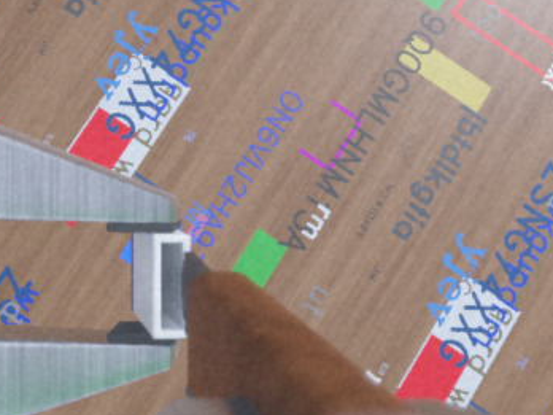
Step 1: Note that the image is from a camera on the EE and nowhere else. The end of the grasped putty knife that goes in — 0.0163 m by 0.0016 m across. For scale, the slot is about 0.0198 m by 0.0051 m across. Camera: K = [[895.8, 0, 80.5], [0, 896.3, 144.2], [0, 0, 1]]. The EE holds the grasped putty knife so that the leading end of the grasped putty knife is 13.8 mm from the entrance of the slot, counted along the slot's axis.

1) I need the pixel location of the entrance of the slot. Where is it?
(172, 287)
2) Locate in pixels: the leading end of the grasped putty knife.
(183, 285)
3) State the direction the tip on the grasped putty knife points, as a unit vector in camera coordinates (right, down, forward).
[0.00, -0.01, 1.00]
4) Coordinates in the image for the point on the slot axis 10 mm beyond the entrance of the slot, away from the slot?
(181, 294)
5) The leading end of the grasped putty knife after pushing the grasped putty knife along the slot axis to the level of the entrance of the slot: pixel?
(170, 275)
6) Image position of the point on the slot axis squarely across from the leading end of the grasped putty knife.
(184, 297)
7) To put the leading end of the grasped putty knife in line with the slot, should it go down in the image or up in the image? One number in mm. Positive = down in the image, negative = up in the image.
2.5
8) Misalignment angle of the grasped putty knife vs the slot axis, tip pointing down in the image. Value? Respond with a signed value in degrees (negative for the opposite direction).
0
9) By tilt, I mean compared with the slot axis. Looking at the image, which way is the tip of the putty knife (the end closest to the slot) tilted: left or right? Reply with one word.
right
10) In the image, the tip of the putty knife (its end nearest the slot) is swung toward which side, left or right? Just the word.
right
